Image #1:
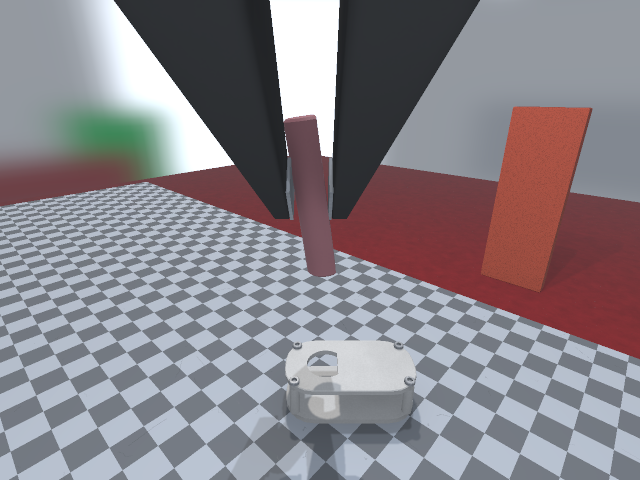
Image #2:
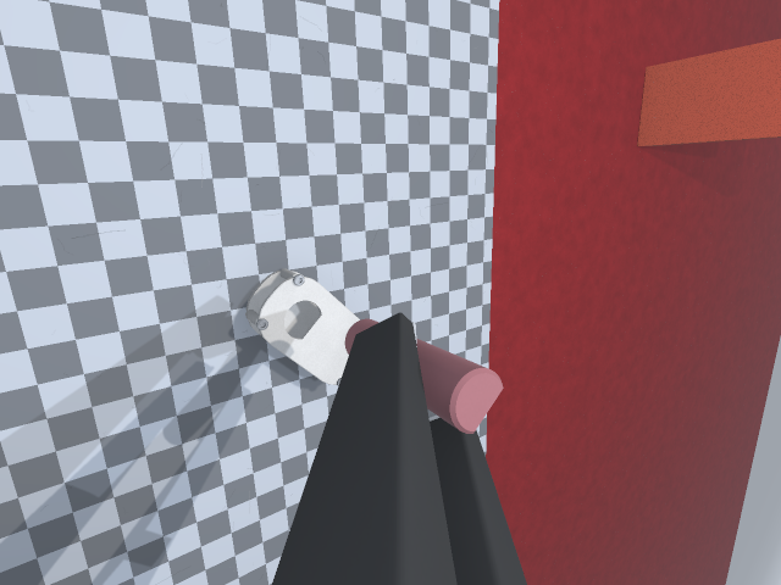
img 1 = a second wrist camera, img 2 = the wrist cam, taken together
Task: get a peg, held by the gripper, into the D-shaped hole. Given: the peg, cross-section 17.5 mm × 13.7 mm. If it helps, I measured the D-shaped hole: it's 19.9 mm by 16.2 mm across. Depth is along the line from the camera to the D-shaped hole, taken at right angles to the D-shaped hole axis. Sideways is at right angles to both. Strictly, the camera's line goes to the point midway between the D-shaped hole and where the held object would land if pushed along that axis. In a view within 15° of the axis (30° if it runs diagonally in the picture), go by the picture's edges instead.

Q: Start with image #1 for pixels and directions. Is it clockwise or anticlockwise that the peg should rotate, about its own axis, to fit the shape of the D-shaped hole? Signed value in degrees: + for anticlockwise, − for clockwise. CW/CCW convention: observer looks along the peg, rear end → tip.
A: 0

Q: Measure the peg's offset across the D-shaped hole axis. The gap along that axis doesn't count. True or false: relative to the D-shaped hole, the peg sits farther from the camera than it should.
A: True

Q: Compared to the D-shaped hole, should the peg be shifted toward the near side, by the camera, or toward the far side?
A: Toward the near side, 6.6 mm.

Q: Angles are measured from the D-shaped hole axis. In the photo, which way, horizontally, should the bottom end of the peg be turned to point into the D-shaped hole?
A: Left

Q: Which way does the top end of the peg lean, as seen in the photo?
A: Left
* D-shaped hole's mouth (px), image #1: [325, 363]
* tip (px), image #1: [325, 269]
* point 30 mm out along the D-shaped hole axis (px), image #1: [326, 315]
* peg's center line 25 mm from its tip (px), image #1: [318, 221]
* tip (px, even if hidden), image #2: [364, 339]
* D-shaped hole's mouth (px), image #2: [303, 320]
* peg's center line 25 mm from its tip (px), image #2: [394, 356]
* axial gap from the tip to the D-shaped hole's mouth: 52.1 mm
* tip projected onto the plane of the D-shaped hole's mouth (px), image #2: [311, 309]
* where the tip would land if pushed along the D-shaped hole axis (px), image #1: [324, 354]
